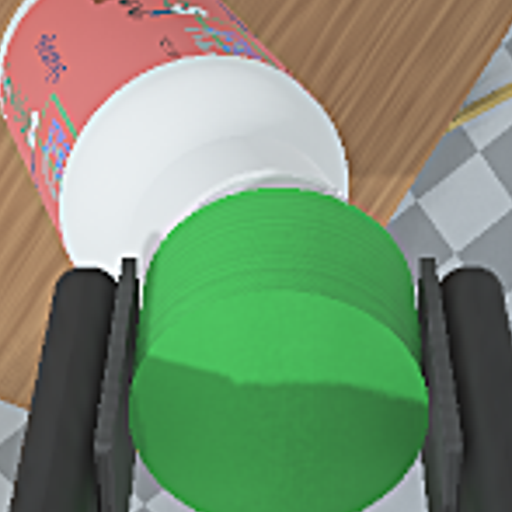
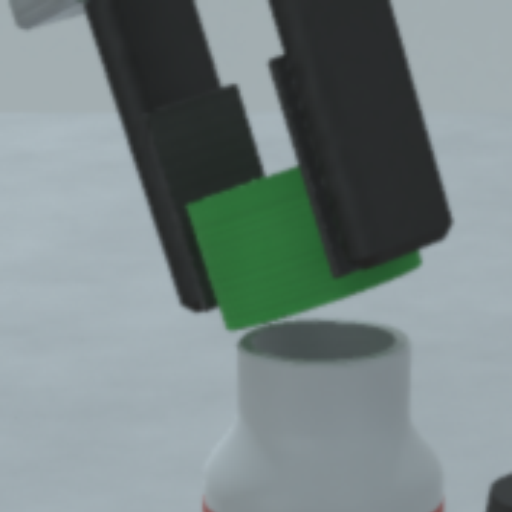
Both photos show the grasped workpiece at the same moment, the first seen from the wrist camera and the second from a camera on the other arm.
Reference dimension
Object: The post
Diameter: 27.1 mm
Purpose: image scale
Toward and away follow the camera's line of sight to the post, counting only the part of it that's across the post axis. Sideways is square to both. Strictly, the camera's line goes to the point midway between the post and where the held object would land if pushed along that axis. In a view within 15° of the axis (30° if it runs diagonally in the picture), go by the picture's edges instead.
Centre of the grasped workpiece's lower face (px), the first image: [278, 302]
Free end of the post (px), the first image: [261, 277]
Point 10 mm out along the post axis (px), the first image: [288, 316]
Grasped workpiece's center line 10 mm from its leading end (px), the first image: [278, 357]
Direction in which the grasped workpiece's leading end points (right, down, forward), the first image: [0.00, -0.41, 0.91]
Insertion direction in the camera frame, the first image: [-0.32, -0.28, 0.91]
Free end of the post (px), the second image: [323, 340]
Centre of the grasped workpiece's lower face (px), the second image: [324, 297]
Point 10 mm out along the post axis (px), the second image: [324, 275]
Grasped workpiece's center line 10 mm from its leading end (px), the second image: [304, 233]
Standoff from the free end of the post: 7 mm
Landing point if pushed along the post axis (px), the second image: [323, 340]
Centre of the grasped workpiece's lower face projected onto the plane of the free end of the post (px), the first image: [260, 276]
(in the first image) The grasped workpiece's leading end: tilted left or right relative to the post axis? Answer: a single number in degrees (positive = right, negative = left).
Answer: +19.8
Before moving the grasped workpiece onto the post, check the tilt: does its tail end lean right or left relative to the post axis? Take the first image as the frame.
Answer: Left
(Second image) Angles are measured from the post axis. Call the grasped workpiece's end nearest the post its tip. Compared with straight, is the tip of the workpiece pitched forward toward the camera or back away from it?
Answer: The tip is pitched forward toward the camera.
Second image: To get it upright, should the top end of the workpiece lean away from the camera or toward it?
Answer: toward
